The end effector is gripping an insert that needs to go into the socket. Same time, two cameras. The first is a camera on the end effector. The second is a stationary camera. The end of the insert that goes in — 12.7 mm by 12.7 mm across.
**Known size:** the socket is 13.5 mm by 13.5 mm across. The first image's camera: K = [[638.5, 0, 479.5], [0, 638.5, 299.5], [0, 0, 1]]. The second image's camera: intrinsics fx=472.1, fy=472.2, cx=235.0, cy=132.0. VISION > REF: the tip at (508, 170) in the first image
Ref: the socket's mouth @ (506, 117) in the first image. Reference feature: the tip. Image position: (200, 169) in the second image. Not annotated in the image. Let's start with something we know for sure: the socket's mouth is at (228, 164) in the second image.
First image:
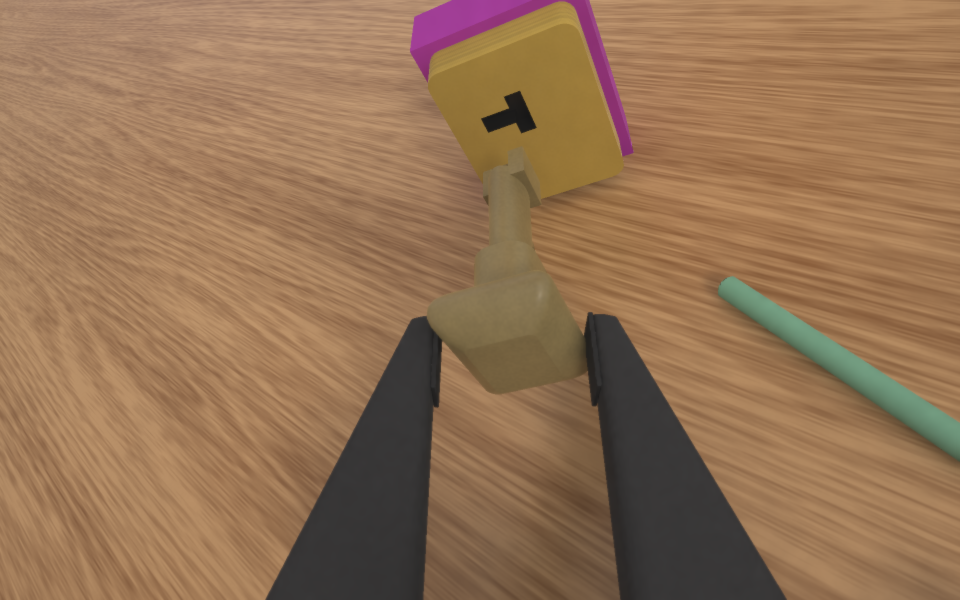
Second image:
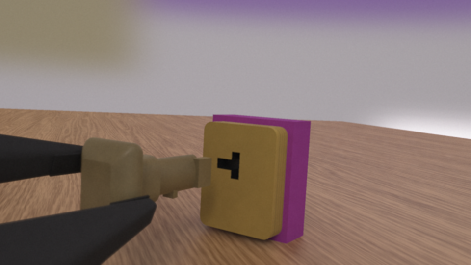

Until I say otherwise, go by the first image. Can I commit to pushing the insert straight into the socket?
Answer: Yes. It's lined up and straight, so push it straight in.
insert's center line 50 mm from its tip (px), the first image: (513, 325)
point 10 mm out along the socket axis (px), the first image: (507, 140)
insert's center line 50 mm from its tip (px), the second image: (117, 183)
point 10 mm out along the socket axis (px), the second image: (216, 166)
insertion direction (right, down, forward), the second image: [0.56, -0.04, 0.83]
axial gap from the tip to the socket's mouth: 22 mm
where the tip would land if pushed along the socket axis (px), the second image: (228, 165)
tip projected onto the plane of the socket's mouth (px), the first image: (506, 118)
